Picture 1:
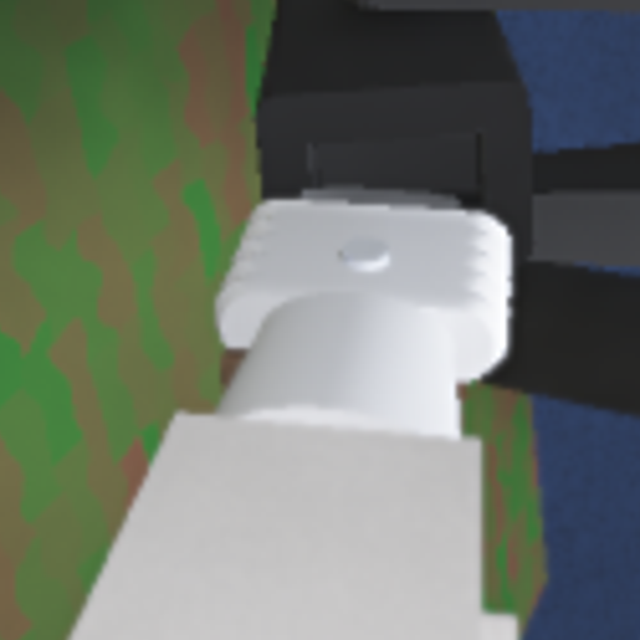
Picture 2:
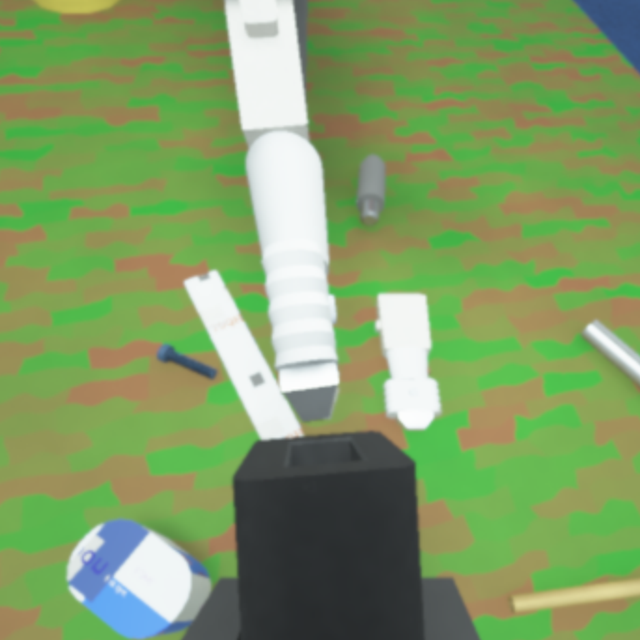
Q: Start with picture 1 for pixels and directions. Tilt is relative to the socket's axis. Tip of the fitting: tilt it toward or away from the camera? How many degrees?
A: Away, 4°
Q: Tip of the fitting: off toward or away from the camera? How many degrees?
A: Toward, 4°
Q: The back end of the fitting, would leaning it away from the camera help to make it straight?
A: No
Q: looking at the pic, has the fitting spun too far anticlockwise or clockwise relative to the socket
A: clockwise
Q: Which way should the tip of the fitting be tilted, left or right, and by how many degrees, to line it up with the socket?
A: Left, 8 degrees
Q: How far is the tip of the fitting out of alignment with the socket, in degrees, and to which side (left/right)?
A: 8 degrees, right
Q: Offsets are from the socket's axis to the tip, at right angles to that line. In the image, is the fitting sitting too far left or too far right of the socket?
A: Left
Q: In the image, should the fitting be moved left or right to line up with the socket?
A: Right
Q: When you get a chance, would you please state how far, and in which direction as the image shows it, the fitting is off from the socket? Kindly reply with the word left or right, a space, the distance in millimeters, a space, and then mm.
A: left 1.9 mm
